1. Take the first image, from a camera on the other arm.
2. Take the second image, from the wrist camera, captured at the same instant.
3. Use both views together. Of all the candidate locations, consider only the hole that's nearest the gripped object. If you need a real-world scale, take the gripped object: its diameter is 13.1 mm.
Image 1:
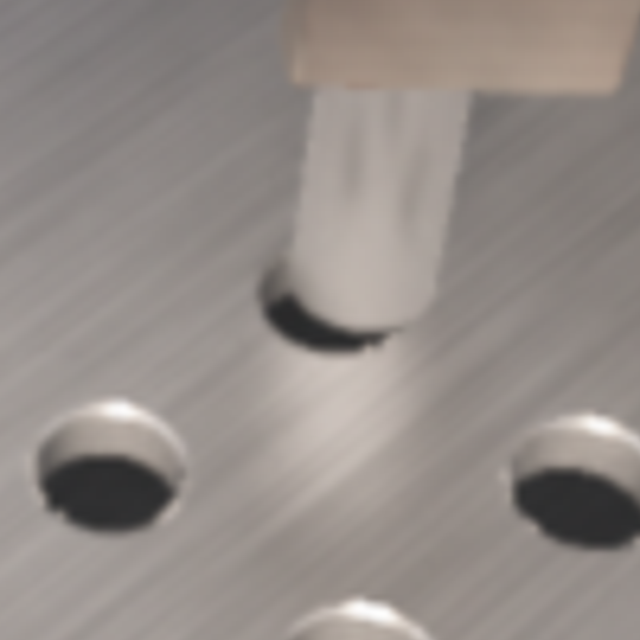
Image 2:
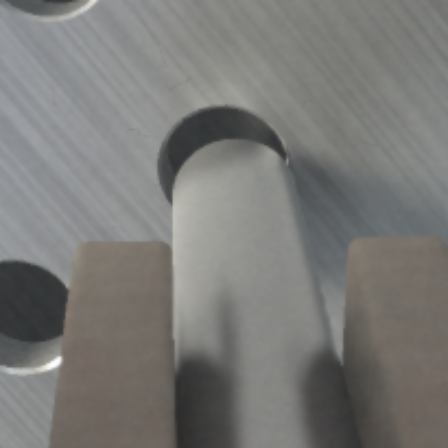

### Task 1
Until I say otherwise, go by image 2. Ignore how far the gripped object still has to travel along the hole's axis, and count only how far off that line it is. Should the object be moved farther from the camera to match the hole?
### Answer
No
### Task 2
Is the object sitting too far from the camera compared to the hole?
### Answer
Yes
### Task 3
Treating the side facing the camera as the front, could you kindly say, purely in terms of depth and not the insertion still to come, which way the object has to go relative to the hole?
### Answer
Toward the front
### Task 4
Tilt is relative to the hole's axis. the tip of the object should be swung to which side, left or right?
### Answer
right
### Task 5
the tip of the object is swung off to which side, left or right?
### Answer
left
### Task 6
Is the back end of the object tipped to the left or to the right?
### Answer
right
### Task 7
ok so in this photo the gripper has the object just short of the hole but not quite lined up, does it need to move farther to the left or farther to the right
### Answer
farther to the left
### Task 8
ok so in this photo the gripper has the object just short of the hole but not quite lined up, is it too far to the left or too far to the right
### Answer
too far to the right
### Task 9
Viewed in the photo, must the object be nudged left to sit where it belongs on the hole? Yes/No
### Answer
Yes
